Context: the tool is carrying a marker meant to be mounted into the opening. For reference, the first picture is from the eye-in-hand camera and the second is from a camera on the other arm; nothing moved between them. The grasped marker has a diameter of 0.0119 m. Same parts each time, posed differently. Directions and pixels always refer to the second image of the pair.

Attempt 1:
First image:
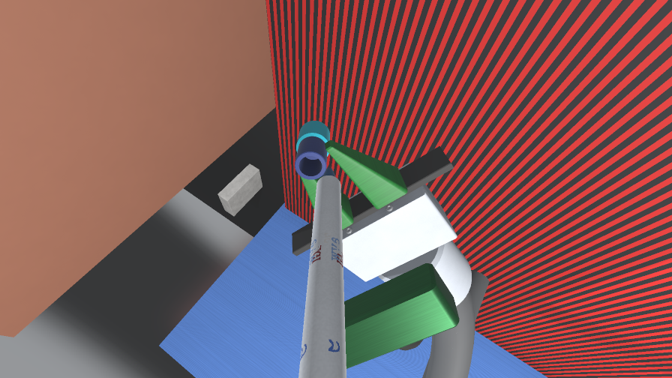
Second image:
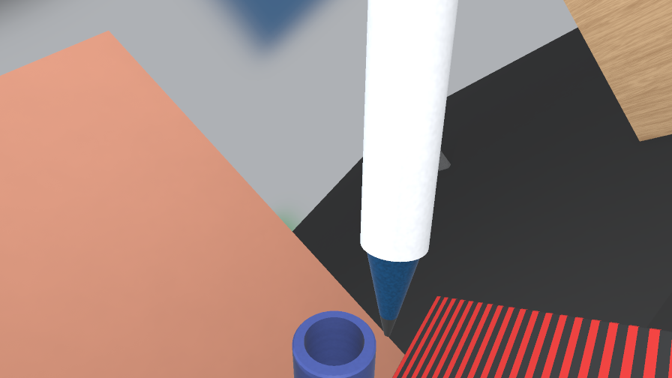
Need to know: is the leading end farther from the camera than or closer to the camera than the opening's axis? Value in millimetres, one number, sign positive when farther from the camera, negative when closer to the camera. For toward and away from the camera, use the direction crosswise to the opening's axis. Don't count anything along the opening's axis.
-3

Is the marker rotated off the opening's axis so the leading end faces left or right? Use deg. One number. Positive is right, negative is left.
0
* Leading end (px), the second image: (387, 334)
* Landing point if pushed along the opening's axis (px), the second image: (385, 354)

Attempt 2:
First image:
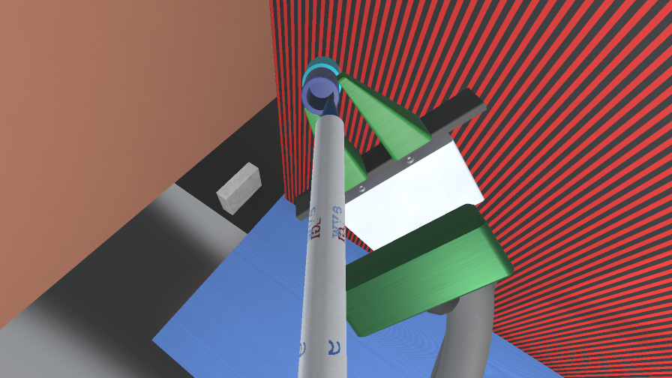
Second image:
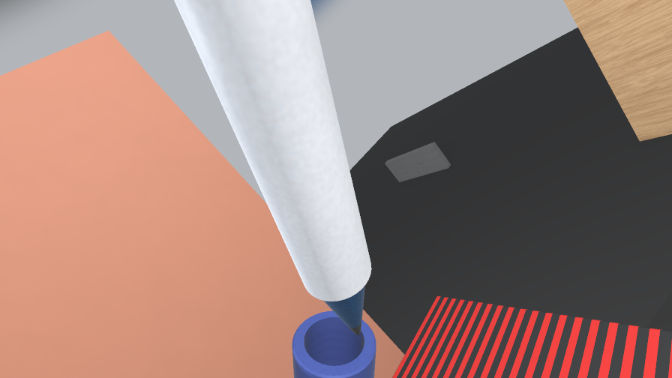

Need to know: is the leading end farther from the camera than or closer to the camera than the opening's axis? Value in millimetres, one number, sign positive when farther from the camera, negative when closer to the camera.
-1

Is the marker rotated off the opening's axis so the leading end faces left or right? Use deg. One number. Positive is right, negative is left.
12
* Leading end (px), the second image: (357, 332)
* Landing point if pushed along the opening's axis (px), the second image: (357, 345)

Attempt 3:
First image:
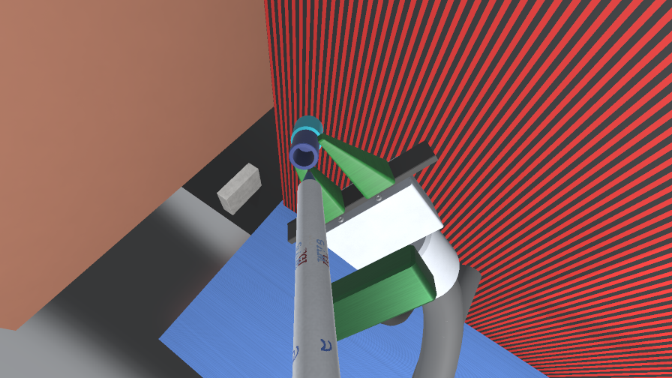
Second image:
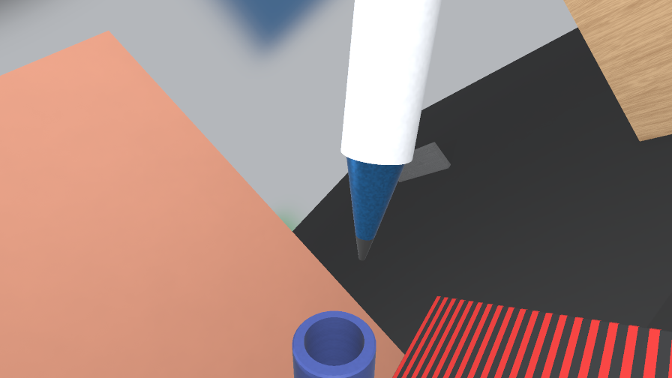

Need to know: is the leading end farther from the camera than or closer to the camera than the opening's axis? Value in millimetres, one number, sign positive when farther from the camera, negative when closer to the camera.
-1

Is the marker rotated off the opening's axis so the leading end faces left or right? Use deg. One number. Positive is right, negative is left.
-5
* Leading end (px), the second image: (361, 258)
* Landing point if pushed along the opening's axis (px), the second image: (358, 342)

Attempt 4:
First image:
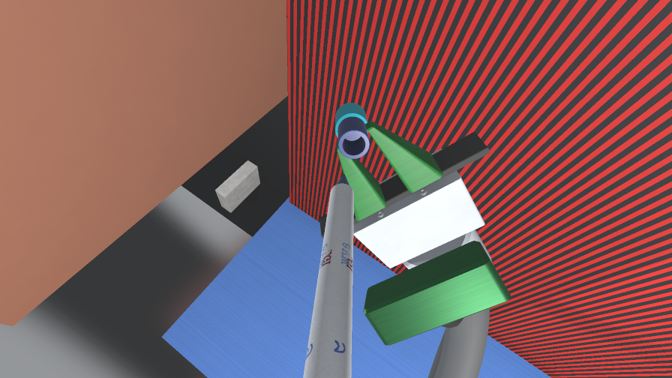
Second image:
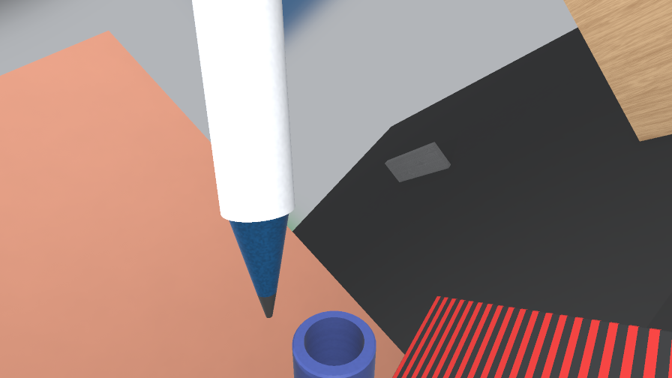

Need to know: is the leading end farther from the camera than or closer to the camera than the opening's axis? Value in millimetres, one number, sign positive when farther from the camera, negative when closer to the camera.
-5

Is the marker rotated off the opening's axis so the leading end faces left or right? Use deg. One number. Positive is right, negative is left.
1
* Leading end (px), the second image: (269, 315)
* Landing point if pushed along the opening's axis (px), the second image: (273, 367)

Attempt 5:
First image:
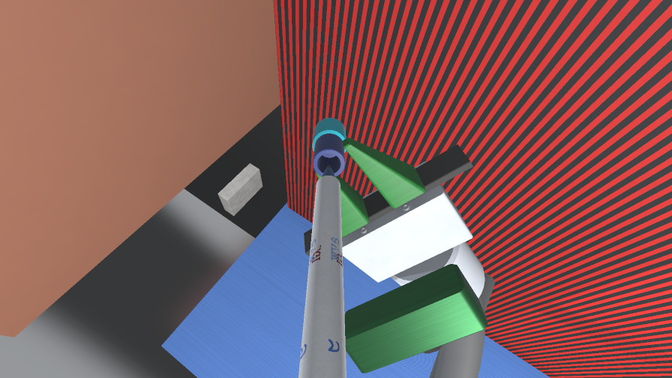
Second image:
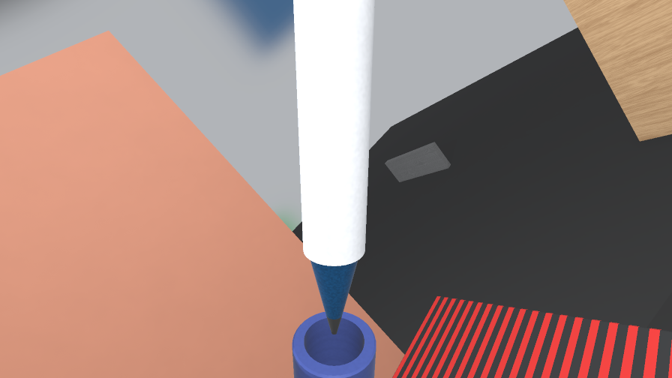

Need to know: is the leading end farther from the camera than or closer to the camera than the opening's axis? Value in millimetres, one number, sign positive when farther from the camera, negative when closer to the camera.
0

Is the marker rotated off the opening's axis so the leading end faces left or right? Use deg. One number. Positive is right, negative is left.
0
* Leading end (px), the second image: (334, 332)
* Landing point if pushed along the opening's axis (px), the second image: (334, 339)

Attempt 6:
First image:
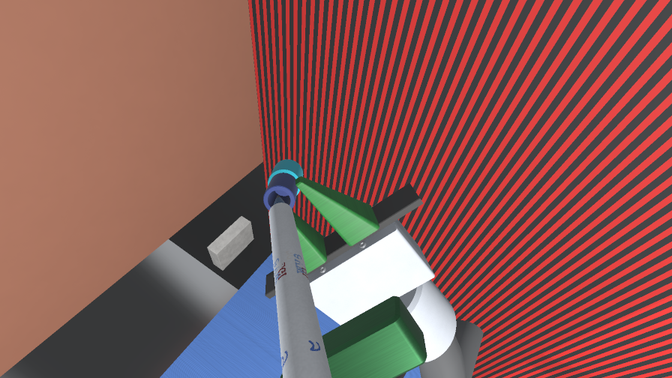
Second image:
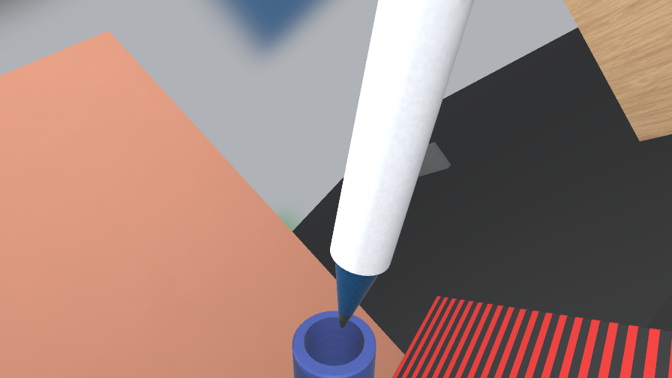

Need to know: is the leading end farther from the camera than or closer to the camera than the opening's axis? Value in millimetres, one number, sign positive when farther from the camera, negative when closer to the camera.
3

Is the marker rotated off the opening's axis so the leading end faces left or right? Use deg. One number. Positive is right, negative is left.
-9
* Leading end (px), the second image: (342, 325)
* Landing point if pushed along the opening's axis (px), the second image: (342, 329)
